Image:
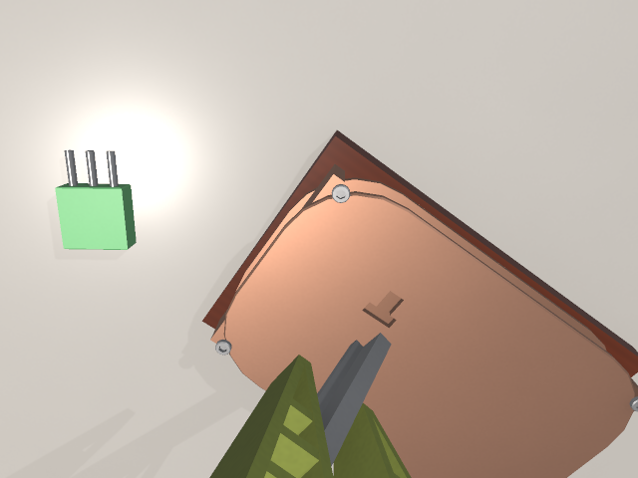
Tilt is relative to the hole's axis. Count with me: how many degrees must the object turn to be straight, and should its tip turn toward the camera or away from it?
11 degrees, toward the camera.
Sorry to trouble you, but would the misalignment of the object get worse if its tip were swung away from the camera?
Yes
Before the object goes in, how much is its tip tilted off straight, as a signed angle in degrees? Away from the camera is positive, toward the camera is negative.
+11°
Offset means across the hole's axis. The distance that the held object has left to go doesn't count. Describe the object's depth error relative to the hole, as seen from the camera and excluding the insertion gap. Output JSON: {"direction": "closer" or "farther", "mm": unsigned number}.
{"direction": "farther", "mm": 0.7}
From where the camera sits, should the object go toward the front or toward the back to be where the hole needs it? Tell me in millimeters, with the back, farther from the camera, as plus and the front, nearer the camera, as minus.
-0.7 mm
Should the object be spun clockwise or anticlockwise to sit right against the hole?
anticlockwise
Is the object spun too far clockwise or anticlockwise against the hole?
clockwise
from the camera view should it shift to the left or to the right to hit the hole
to the right
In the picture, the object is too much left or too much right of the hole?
Too much left
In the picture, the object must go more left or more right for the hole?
More right
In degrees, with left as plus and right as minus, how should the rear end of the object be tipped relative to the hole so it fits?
-16°
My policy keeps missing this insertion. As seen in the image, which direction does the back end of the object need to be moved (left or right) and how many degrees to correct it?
Right, 16 degrees
